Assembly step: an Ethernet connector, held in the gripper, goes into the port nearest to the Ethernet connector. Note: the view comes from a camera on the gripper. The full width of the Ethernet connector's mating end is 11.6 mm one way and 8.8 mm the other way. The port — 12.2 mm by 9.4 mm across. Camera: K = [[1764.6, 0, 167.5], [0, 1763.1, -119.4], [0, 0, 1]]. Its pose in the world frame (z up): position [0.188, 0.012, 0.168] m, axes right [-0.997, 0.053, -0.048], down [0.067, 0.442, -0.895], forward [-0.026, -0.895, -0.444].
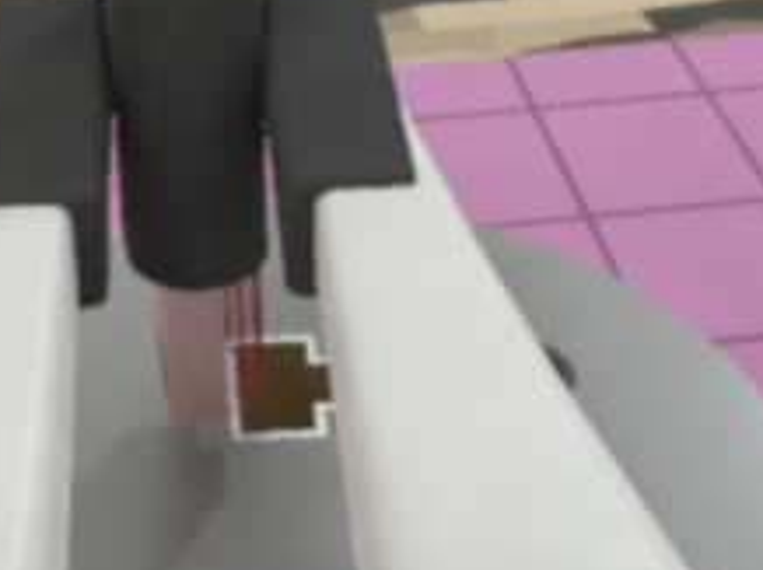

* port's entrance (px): [274, 386]
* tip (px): [200, 381]
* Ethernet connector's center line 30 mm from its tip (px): [186, 84]
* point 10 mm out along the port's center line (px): [271, 302]
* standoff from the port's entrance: 5.2 mm
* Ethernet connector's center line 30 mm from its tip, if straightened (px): [186, 105]
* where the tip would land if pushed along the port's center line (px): [202, 424]
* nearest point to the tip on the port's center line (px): [273, 343]
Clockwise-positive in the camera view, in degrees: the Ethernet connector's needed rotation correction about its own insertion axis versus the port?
6°
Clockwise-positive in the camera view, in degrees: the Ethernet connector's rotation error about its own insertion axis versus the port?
-6°
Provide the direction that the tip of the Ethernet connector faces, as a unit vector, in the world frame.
[0.01, 0.11, -0.99]
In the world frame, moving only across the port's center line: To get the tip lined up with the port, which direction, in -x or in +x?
-x
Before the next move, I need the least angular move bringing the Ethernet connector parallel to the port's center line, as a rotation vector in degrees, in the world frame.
[-7, 0, 0]
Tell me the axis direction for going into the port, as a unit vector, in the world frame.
[0.00, 0.00, -1.00]
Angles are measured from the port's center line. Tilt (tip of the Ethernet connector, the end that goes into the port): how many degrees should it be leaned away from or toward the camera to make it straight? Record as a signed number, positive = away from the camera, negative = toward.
7°
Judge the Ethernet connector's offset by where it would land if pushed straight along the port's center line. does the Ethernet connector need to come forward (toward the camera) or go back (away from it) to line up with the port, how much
back, 4.7 mm
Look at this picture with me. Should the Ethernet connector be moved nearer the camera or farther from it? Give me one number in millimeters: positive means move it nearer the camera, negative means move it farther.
-4.7 mm
